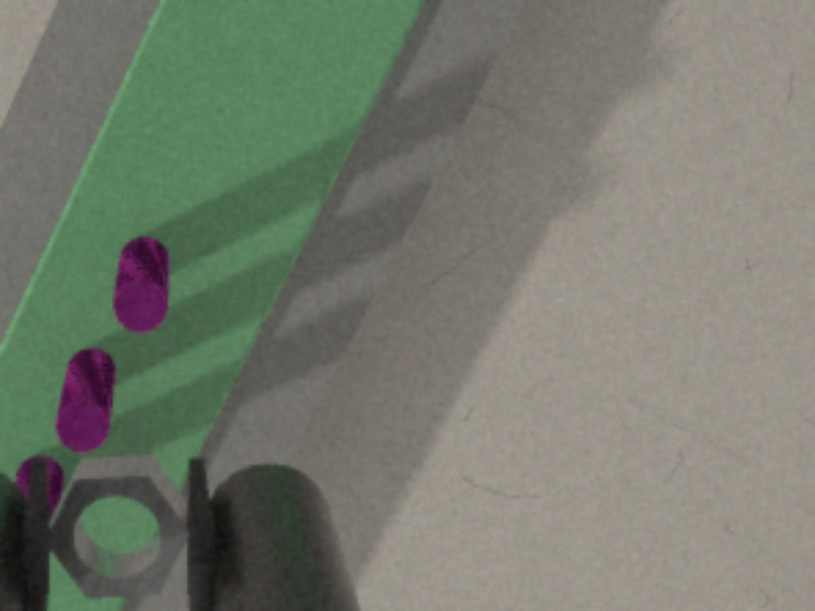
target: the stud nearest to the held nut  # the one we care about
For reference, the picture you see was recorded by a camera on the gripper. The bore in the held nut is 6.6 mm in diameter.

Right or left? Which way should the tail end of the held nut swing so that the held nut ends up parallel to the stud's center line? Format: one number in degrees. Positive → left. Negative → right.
-2.6
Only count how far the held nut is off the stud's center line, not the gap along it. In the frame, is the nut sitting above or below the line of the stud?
Below
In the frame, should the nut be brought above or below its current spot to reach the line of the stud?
Above
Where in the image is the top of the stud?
(140, 306)
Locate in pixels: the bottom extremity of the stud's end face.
(140, 333)
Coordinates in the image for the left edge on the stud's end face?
(112, 306)
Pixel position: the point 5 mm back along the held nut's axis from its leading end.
(117, 537)
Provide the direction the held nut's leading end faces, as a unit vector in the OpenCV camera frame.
[0.08, -0.27, 0.96]
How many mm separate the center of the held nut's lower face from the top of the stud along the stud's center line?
Hard to tell when looking along the axis: probably 41 to 63 mm. A look from the side would help.
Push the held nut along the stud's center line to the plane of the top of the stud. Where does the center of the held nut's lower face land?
(138, 328)
